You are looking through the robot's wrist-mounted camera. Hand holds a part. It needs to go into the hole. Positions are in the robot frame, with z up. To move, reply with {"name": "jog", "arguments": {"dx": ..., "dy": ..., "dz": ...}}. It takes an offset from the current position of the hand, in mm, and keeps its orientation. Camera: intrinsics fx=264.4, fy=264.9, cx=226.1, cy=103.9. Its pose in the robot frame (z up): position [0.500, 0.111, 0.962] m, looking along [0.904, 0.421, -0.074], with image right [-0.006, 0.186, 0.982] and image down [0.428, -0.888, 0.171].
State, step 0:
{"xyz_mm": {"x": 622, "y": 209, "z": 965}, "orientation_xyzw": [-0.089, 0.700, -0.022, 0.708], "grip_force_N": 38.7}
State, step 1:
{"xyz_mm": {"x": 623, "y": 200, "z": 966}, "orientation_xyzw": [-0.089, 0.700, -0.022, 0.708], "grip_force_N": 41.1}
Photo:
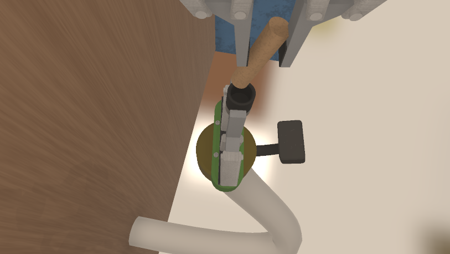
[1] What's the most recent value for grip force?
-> 41.1 N

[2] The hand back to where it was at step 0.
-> {"name": "jog", "arguments": {"dx": -1, "dy": 9, "dz": -1}}

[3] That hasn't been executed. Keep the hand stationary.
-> {"name": "jog", "arguments": {"dx": 0, "dy": 0, "dz": 0}}
